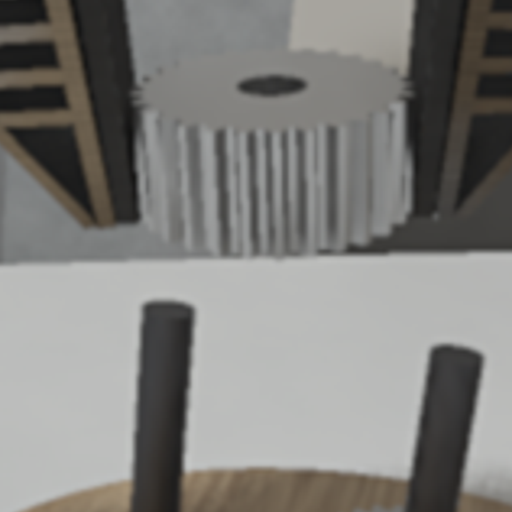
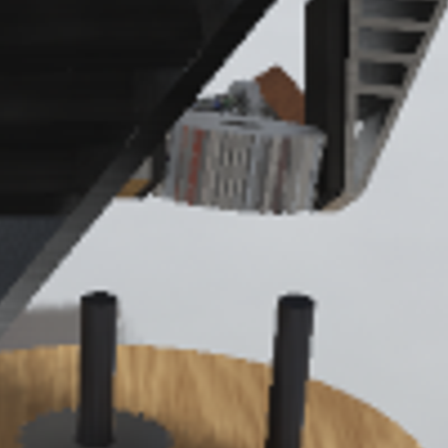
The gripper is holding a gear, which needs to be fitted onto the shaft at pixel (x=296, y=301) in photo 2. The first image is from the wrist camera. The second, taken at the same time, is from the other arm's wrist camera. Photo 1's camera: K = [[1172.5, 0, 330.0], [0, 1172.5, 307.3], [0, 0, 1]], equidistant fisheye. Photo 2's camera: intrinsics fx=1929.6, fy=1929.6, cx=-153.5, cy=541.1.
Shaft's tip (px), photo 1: (168, 308)
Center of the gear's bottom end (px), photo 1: (275, 200)
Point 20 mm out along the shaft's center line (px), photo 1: (185, 110)
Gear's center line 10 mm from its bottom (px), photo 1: (272, 95)
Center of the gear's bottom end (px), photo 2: (228, 198)
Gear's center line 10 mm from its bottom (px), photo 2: (238, 130)
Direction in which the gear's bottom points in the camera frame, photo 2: [-0.08, 0.94, 0.34]
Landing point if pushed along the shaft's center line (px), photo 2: (222, 286)
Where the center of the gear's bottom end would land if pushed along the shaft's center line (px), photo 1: (260, 343)
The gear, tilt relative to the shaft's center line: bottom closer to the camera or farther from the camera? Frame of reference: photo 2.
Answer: Closer
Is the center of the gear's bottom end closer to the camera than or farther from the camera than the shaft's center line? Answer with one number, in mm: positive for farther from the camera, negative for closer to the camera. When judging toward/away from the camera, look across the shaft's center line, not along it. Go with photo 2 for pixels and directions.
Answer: 4.3
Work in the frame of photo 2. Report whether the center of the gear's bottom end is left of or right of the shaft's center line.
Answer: Left
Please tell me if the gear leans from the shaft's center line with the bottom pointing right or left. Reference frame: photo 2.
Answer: Left
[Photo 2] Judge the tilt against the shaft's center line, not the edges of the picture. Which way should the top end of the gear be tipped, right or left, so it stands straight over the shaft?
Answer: It should be tipped left.
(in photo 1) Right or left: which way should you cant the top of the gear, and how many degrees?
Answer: Right, 7 degrees
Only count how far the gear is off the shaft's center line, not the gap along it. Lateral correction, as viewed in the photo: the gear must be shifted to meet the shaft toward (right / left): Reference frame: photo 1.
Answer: Left
